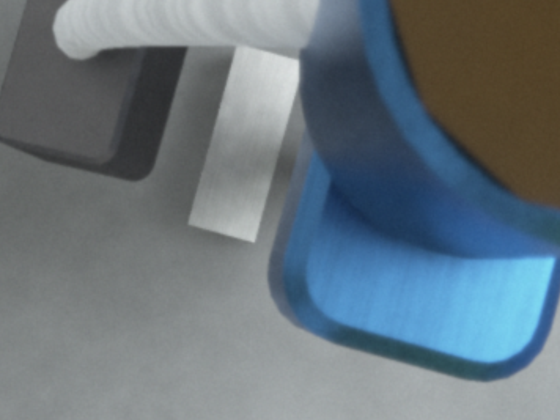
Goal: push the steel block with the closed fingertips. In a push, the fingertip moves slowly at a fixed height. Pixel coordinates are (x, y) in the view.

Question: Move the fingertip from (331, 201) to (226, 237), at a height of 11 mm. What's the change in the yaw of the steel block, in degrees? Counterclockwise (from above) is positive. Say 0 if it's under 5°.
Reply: -22

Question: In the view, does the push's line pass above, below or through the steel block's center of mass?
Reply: Below it

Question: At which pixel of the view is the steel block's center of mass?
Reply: (244, 145)

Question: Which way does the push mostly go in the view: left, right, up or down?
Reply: left
